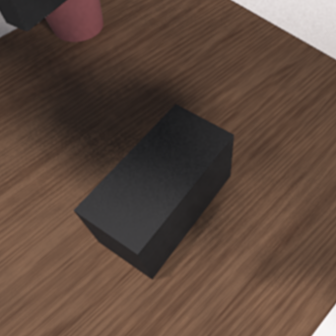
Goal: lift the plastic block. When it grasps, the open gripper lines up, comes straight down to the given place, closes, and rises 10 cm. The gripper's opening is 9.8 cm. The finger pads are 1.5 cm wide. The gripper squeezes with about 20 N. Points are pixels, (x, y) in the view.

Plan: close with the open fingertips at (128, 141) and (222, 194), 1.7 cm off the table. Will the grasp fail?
No.
